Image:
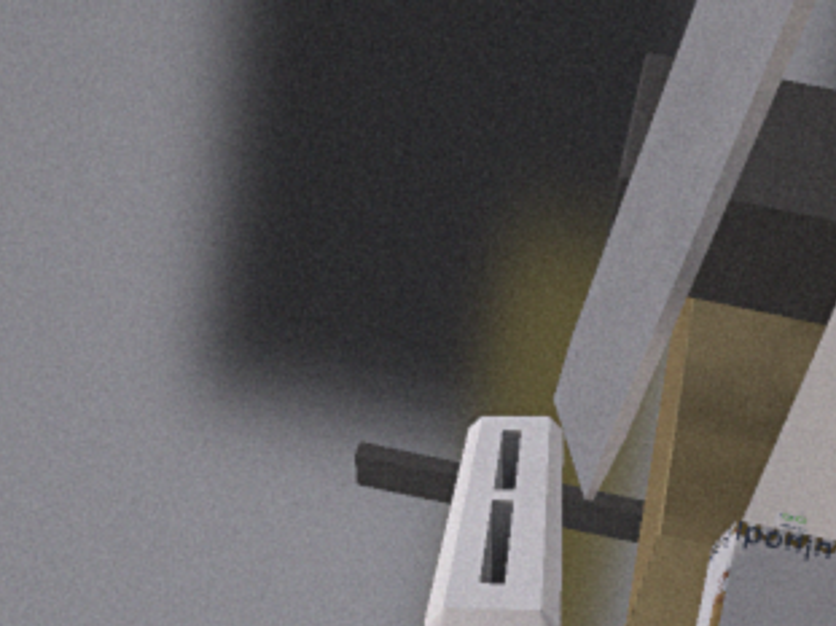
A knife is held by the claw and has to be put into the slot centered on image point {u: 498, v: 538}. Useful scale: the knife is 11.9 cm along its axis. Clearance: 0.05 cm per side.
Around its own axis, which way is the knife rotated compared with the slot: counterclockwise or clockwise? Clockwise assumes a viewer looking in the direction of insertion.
counterclockwise
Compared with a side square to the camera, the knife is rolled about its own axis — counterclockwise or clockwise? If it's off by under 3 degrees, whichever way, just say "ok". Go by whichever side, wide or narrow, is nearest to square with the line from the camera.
counterclockwise
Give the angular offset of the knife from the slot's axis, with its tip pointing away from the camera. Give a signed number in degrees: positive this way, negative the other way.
10
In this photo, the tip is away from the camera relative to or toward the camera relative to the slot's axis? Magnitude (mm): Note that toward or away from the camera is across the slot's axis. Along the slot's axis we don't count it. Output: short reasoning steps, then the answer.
Tip at (571,446), slot at (498,538)
Gap along the axis ≈ 9.4 mm
Pushed straight in, it lands at (569,523)
Its miss has a component of 15.6 px away from the camera
Scale that way ≈ 3.73 px/mm
Offset = 15.6 / 3.73 = 4.2 mm
Final answer: away, 4.2 mm
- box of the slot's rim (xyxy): [479, 499, 514, 584]
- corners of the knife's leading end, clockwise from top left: (553,399), (560,400), (592,500), (585,499)
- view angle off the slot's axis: 64 degrees
